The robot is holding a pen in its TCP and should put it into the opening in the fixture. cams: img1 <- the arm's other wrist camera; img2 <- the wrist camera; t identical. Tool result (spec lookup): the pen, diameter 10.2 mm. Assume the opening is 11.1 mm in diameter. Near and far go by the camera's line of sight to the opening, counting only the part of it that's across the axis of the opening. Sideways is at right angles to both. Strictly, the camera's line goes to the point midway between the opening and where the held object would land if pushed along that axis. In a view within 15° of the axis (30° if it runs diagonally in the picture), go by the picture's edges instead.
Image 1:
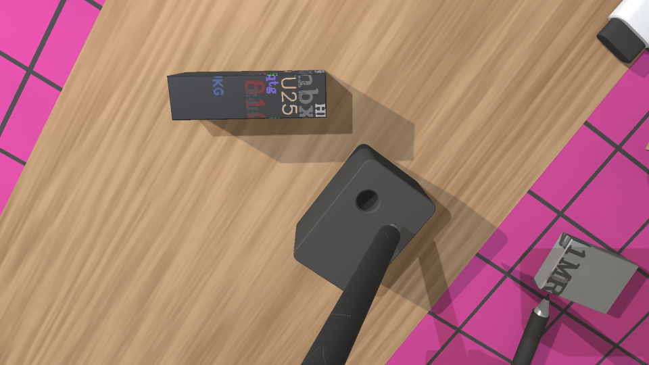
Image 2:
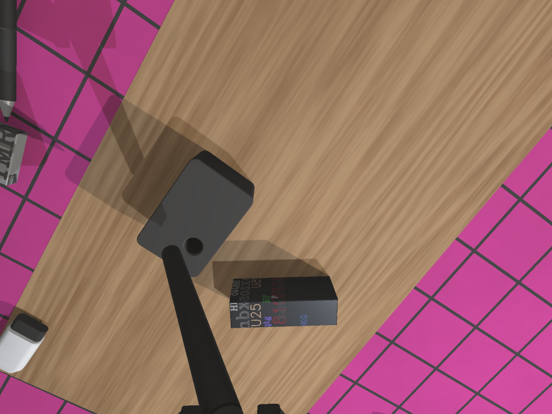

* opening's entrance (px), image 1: (368, 201)
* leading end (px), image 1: (394, 224)
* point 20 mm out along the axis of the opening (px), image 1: (373, 216)
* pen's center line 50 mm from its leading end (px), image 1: (369, 274)
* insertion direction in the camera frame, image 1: [-0.03, -0.29, 0.96]
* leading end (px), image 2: (168, 244)
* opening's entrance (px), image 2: (193, 246)
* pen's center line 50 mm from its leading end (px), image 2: (181, 285)
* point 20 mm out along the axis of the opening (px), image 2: (186, 260)
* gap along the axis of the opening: 13 mm
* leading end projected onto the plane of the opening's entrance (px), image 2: (173, 236)
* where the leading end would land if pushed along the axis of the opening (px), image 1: (390, 214)

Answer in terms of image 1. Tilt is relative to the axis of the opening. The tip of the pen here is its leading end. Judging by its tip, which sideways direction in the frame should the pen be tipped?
Left

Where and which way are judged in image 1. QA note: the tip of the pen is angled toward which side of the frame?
Right

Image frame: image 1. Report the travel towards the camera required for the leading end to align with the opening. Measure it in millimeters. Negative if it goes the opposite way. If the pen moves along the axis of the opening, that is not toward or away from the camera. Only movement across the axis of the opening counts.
11

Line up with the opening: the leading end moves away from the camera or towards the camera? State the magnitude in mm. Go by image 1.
towards, 11 mm

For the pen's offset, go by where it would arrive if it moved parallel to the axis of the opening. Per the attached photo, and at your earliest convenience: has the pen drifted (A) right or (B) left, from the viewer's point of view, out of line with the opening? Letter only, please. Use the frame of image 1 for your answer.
A

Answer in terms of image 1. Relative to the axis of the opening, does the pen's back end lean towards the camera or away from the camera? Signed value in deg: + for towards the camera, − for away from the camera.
9
